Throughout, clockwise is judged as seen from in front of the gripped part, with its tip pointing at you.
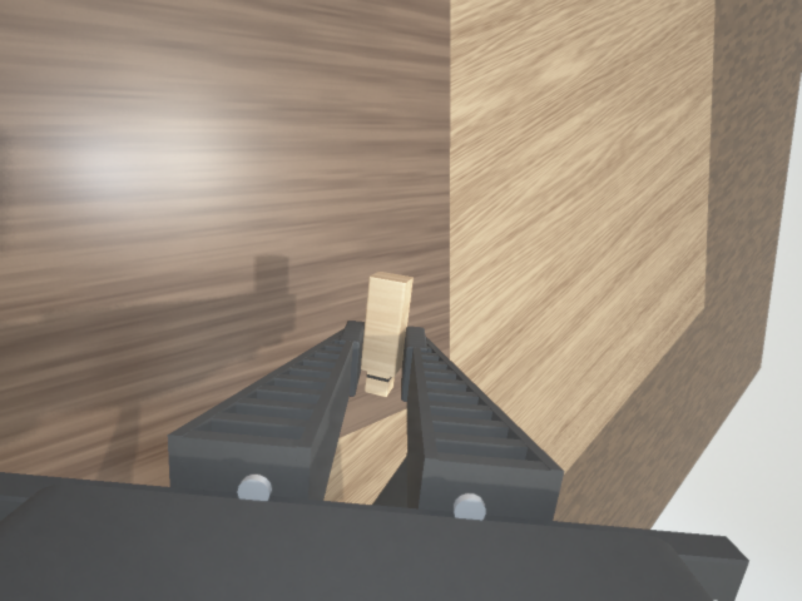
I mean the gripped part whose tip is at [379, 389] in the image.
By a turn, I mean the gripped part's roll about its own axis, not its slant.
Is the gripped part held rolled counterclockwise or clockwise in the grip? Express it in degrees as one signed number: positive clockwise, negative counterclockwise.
-15

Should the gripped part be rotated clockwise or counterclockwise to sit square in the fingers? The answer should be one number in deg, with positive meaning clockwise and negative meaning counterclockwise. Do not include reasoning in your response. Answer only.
15
